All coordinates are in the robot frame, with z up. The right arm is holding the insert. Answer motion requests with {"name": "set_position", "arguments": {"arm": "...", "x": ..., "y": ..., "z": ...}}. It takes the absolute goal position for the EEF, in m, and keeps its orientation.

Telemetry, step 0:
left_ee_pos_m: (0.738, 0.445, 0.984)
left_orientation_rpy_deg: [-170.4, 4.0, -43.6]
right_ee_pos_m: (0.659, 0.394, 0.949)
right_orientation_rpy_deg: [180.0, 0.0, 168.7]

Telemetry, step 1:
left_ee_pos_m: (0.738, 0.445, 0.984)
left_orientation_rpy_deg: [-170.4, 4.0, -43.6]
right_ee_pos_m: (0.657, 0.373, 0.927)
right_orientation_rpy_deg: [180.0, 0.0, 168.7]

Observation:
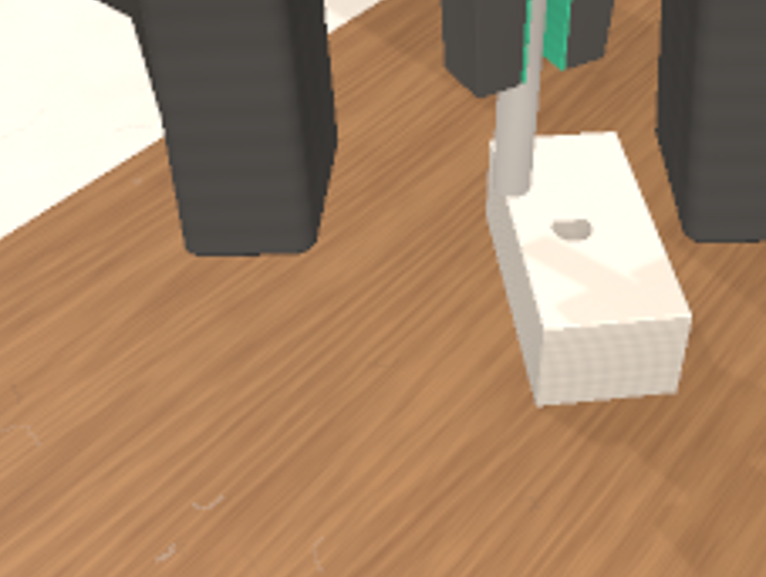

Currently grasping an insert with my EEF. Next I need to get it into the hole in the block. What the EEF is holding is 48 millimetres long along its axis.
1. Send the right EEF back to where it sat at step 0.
{"name": "set_position", "arguments": {"arm": "right", "x": 0.659, "y": 0.394, "z": 0.949}}
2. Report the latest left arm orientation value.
[-170.4, 4.0, -43.6]
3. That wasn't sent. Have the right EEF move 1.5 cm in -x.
{"name": "set_position", "arguments": {"arm": "right", "x": 0.642, "y": 0.373, "z": 0.927}}
